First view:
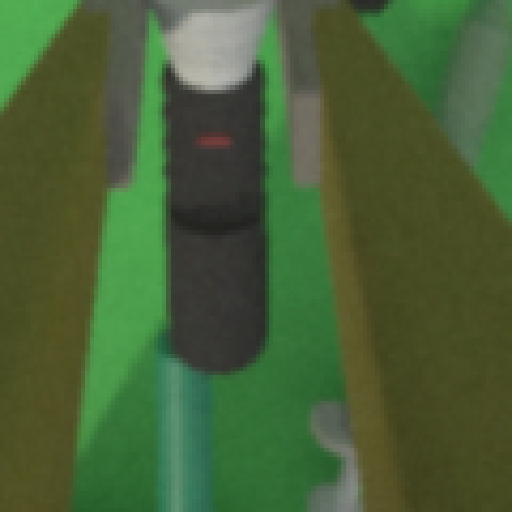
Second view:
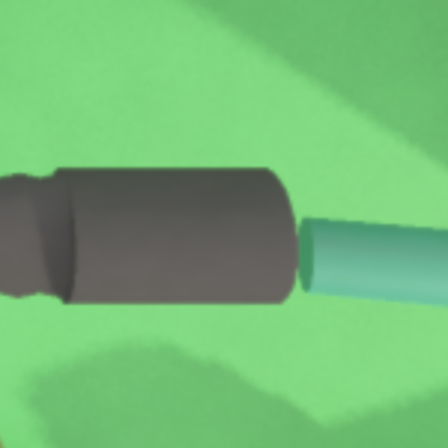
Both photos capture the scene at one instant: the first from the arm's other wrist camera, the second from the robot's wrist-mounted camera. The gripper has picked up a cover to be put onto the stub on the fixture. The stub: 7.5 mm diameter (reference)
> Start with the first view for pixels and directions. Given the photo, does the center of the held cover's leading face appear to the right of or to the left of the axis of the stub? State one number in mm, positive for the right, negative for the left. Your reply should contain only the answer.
4.5
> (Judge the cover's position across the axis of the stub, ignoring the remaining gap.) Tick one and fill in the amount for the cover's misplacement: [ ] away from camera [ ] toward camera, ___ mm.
Toward camera, 5.0 mm
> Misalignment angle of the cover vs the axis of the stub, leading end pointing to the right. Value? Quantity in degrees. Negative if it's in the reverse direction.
0.3
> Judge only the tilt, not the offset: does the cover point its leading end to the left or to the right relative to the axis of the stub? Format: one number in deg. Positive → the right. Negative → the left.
0.3
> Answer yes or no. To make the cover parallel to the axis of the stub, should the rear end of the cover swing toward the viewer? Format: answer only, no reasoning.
No
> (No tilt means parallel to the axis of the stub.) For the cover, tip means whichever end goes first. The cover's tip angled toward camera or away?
away
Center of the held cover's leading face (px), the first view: (218, 334)
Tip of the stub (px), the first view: (183, 341)
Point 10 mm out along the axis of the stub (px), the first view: (182, 269)
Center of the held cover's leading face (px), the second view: (273, 234)
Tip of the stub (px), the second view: (305, 254)
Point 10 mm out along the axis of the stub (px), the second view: (202, 245)
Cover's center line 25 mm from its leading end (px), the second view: (15, 235)
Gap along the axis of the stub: 4.3 mm
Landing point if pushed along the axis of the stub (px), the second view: (320, 239)
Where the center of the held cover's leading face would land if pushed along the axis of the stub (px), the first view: (218, 366)
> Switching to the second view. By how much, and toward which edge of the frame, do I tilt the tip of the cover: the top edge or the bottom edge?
5.2° toward the bottom edge
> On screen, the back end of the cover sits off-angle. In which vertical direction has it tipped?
Down
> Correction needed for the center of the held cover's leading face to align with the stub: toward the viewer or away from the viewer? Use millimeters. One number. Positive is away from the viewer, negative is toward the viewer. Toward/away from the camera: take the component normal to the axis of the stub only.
6.6
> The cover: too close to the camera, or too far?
Too close
